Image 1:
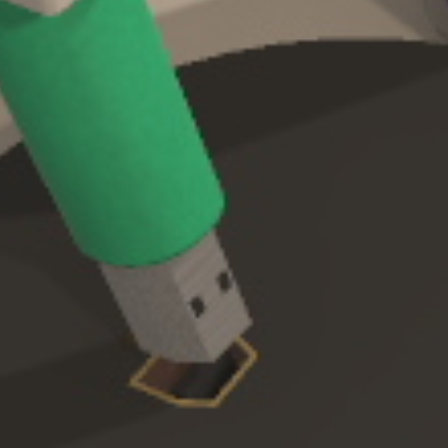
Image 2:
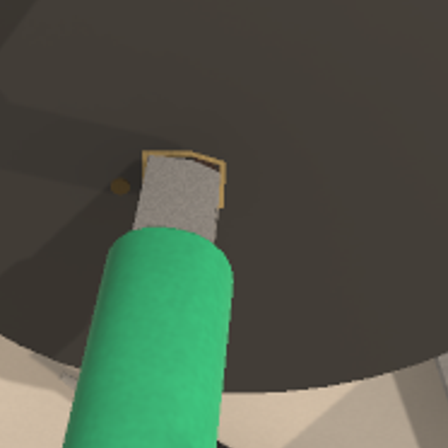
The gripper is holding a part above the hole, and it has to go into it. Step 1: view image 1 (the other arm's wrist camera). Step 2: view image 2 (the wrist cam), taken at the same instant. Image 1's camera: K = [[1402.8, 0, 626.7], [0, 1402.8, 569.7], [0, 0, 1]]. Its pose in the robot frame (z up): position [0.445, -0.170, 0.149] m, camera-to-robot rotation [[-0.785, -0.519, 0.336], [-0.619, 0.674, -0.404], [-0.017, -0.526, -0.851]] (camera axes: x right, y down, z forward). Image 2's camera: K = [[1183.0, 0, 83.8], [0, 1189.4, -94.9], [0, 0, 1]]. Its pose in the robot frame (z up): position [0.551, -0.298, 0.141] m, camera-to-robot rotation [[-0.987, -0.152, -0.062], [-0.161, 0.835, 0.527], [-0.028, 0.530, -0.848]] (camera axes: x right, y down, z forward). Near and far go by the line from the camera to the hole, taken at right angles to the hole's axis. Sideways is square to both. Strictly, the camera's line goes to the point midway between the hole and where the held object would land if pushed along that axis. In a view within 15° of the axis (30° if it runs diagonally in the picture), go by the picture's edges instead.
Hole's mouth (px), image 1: (198,364)
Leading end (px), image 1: (202,334)
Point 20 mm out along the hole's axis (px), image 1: (127,199)
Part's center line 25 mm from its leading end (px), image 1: (89,83)
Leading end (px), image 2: (183,188)
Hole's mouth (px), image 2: (183,184)
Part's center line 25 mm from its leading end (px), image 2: (150,385)
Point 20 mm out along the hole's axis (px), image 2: (192,346)
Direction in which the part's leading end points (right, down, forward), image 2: [0.19, -0.45, 0.87]
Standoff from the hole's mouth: 2.2 mm
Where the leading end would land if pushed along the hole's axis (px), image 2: (182,172)
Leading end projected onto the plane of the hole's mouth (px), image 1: (208,351)
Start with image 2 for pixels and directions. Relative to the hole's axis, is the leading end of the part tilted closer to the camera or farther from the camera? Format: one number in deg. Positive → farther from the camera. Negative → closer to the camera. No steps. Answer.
5
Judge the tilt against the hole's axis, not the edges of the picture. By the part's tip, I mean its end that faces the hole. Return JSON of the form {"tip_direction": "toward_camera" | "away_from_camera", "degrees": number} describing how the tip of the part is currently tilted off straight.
{"tip_direction": "away_from_camera", "degrees": 5}
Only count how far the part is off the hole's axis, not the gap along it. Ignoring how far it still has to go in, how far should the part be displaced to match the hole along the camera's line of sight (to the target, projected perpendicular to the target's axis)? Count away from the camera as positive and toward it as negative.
+1.7 mm
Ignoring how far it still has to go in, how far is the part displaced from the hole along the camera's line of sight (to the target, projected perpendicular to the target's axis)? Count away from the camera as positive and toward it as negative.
-1.7 mm
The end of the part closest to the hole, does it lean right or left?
It leans right.
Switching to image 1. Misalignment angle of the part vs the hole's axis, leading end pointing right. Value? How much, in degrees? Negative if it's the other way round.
1
